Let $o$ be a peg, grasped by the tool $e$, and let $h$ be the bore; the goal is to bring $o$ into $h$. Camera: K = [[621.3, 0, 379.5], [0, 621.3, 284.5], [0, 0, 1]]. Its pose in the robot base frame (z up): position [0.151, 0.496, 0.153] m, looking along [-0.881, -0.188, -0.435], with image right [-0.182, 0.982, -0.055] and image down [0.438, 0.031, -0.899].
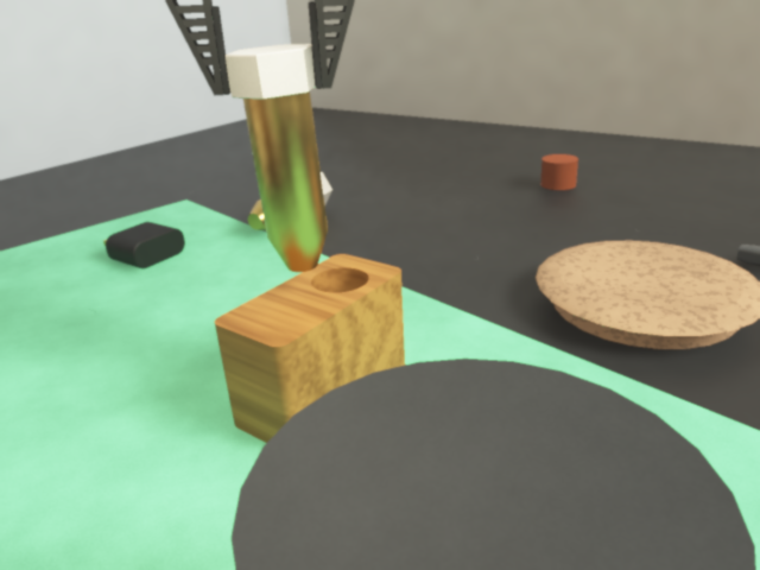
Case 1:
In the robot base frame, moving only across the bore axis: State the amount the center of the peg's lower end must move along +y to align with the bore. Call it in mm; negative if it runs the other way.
13.2

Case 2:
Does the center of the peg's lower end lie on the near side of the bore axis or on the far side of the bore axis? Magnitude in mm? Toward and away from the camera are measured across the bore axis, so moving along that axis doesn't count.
Near side, 6.8 mm

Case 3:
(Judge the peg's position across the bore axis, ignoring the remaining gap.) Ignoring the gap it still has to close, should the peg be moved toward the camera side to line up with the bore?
No

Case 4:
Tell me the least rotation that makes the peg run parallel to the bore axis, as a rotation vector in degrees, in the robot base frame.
[-2, 0, 0]

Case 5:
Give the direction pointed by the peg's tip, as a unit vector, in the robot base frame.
[-0.01, 0.03, -1.00]
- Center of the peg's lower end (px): [302, 265]
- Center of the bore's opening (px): [339, 279]
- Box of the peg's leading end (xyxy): [287, 259, 318, 272]
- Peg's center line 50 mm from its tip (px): [285, 154]
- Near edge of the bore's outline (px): [342, 292]
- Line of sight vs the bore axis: 65 degrees
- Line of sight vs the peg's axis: 67 degrees
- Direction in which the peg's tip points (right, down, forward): [0.09, 0.90, 0.44]
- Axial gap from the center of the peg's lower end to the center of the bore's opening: 11.8 mm
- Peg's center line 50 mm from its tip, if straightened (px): [289, 154]
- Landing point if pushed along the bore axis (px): [305, 289]
